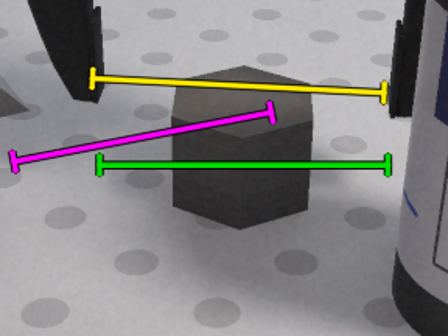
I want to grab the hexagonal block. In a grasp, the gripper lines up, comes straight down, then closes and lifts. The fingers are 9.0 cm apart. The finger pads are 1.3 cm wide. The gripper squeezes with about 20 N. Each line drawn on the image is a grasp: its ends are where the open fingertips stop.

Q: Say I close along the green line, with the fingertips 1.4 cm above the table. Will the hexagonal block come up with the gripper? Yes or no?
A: Yes
